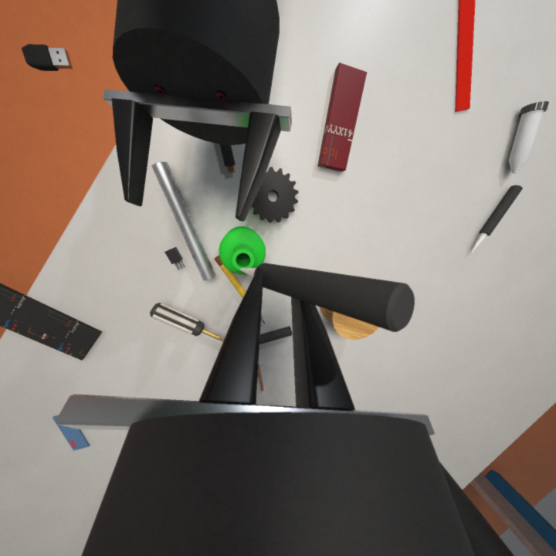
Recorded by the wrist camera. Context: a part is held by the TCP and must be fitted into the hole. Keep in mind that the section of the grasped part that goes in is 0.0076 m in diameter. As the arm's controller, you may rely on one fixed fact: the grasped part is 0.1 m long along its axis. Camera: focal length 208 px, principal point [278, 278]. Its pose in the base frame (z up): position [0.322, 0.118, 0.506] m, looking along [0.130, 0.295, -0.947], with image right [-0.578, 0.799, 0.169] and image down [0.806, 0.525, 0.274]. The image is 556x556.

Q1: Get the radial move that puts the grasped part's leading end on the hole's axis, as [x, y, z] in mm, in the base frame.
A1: [-1.5, 0.8, 0.0]
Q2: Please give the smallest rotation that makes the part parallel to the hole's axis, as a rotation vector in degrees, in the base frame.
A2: [16, 19, 0]
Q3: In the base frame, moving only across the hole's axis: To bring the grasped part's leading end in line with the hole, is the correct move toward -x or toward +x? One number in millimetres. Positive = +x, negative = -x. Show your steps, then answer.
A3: Move to the right ≈ 1.5 mm, along [-0.59, 0.81, 0.00]
Move toward the bottom of the picture ≈ -0.8 mm, along [0.81, 0.59, 0.00]
x: 1.5 × -0.59 + -0.8 × 0.81 = -1.5 mm
Answer: -1.5
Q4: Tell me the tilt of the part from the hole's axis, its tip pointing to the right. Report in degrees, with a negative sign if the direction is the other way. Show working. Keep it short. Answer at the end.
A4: Tip at [241, 269]
50 mm back along its center line: [287, 280]
If it were straight, that would be at [241, 297]
The difference has a component of 47.1 px to the right
At about 2.31 px/mm, that's 47.1 / 2.31 = 20.4 mm
Its rear end leans asin(20.4 / 50) = 24° that way, so its tip points to the left
Answer: -24
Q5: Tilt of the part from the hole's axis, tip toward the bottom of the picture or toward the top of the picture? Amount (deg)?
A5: 6° down
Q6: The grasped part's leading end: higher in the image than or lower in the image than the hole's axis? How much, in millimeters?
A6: 0.8 mm lower
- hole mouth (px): [243, 260]
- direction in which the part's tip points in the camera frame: [-0.55, -0.13, 0.82]
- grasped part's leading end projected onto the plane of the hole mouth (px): [241, 261]
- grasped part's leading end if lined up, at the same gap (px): [243, 268]
